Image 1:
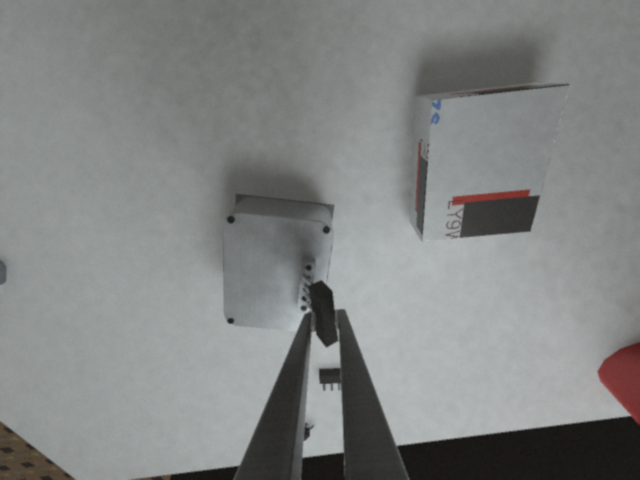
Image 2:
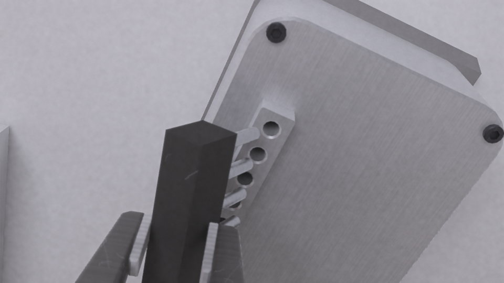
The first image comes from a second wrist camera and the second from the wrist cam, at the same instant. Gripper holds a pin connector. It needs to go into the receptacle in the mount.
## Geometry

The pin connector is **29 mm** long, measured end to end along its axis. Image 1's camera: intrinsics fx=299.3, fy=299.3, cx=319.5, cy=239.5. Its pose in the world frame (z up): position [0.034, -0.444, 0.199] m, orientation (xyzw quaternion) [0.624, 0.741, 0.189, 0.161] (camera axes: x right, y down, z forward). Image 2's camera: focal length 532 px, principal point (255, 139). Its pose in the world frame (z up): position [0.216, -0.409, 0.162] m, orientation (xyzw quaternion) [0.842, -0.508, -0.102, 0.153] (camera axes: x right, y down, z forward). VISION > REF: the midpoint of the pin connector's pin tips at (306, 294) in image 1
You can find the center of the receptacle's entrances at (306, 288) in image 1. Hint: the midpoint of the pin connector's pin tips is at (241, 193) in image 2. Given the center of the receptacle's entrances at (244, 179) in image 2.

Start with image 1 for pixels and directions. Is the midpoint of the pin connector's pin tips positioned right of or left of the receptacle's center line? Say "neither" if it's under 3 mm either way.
neither
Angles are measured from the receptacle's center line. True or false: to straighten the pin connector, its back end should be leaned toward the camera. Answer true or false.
true
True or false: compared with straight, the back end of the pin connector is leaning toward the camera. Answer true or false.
false
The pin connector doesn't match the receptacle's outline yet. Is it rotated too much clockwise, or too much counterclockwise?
It's rotated too much counterclockwise.
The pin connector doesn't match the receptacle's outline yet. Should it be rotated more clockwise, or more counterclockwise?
It should be rotated more clockwise.
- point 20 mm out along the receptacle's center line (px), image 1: (305, 306)
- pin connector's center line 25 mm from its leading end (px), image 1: (326, 317)
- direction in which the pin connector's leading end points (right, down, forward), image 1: [-0.50, -0.40, 0.77]
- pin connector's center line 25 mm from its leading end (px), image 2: (178, 225)
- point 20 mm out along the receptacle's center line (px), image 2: (238, 224)
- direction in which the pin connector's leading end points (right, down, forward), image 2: [0.50, -0.18, 0.85]
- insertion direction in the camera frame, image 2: [0.06, -0.44, 0.90]
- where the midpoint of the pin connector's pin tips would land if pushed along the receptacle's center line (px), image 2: (243, 178)
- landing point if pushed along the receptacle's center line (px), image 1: (306, 288)
